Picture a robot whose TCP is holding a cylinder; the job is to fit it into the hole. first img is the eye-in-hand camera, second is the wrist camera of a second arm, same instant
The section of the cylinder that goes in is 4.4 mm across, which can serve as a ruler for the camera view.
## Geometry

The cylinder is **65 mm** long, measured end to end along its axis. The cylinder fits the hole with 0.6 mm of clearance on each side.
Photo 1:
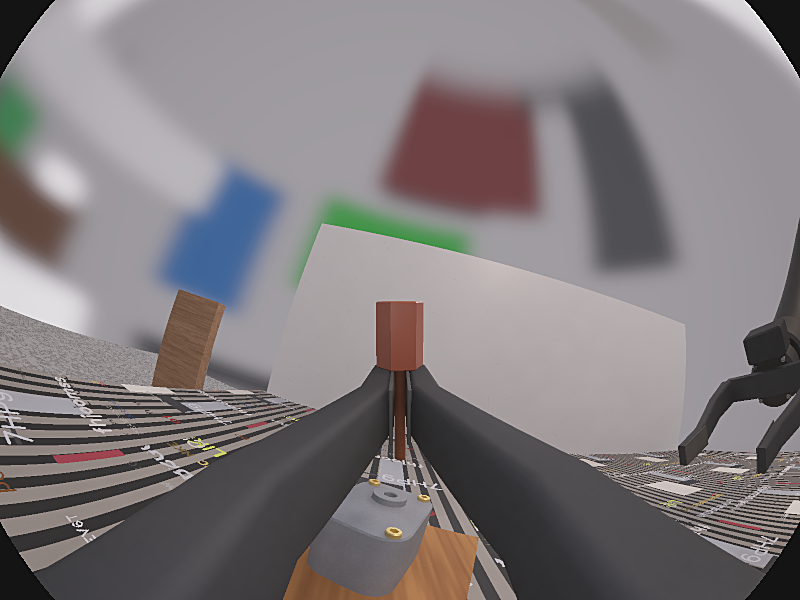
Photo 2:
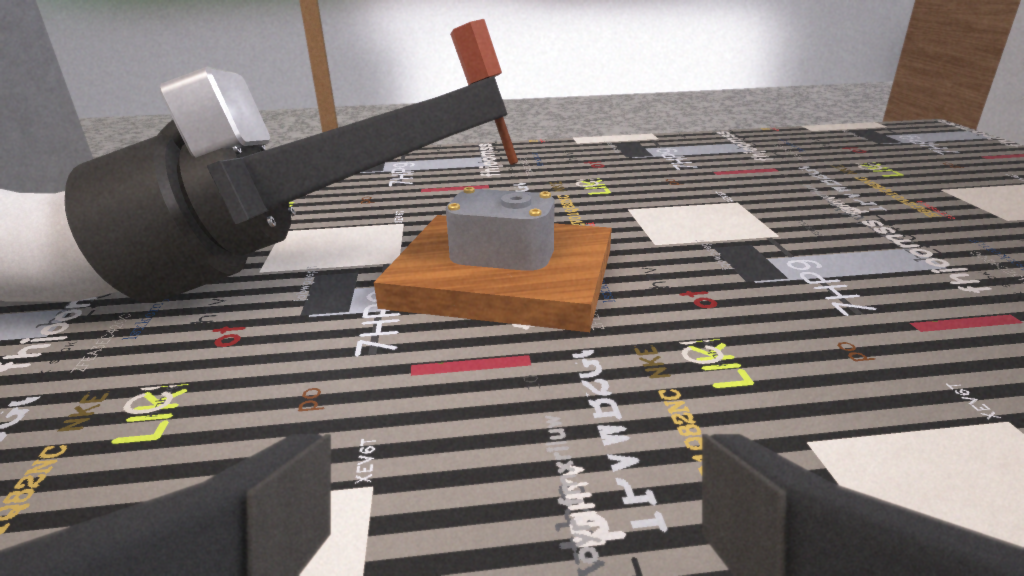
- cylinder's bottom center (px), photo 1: [400, 458]
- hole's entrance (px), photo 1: [390, 494]
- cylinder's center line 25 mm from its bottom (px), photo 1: [400, 404]
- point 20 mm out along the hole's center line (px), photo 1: [401, 452]
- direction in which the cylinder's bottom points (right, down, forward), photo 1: [0.00, 1.00, 0.00]
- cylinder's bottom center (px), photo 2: [514, 163]
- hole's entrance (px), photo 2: [516, 197]
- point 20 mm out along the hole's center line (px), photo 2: [515, 158]
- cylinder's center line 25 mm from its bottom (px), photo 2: [496, 112]
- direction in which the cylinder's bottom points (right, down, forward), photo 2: [0.33, 0.90, 0.28]
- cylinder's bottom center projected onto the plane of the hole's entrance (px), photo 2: [515, 197]
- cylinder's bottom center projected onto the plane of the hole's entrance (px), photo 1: [390, 494]
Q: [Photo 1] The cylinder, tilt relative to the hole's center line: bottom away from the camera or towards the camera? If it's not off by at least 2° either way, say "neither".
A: away
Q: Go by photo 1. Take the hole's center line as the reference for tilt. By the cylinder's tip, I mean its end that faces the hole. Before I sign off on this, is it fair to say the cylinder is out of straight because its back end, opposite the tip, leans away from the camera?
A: No
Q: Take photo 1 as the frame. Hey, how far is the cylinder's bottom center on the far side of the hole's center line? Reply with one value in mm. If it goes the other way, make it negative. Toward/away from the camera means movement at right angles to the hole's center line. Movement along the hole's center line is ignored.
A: -0.5
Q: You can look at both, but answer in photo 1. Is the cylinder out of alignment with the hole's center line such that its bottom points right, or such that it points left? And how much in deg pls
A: 12° right
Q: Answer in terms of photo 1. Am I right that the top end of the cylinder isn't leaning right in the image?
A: Yes
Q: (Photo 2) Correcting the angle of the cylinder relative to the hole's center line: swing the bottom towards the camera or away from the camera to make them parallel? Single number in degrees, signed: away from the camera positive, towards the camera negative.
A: +12
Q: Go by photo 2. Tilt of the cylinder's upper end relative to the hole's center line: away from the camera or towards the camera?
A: away
